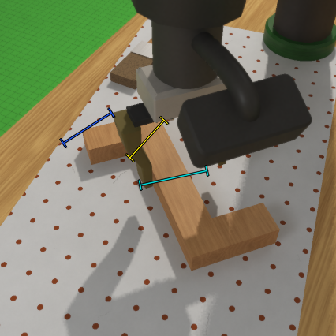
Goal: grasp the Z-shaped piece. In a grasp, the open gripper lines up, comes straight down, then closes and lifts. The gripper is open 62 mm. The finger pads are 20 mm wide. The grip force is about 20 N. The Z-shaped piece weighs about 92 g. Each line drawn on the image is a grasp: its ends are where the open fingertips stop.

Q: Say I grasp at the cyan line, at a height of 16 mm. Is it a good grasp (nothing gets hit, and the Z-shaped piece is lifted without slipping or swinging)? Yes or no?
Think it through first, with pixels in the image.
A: Open fingertips: [140, 185] and [206, 170]
Way in: clear.
The fingers overlap it by 4 mm from their tips.
Width at the pads: 29 mm
Once gripped, the pads press on it head-on.
Weight: about 92 g
Center of mass: [171, 182], 1 mm horizontally from the middle of where it's gripped
The pads can hold that.
Answer: Yes
